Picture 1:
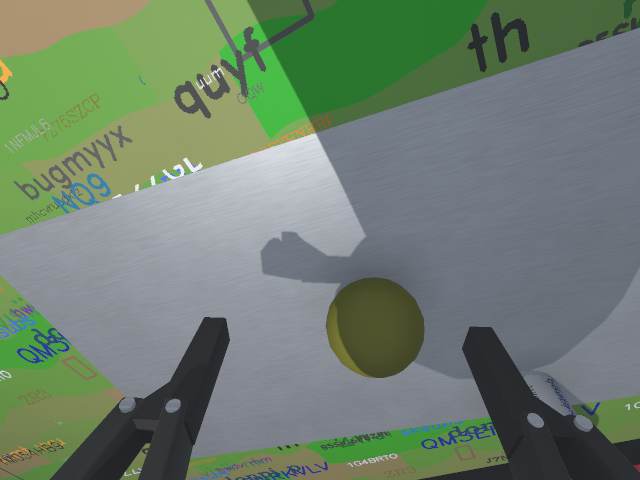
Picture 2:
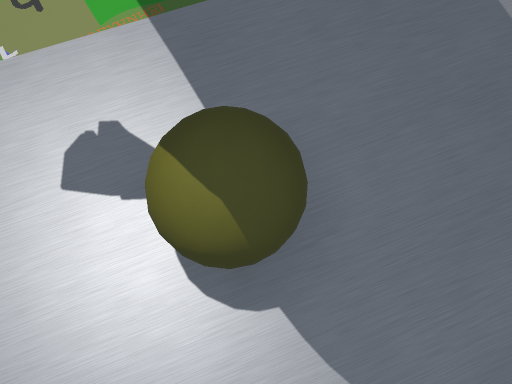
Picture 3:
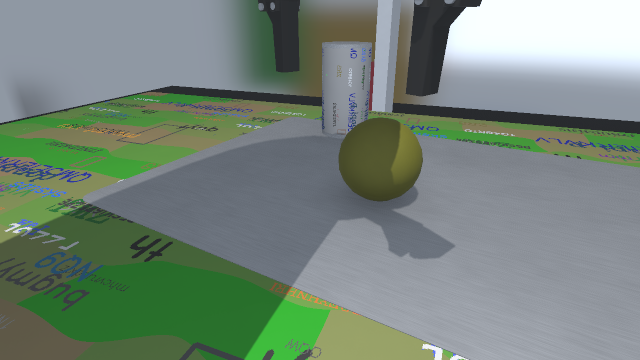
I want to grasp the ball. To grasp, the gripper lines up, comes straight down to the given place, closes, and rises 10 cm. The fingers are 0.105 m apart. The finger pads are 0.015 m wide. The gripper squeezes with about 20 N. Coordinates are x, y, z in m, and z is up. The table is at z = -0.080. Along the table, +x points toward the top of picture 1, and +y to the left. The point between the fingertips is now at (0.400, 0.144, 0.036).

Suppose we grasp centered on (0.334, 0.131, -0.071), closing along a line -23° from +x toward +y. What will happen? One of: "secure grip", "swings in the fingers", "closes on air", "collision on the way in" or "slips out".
secure grip
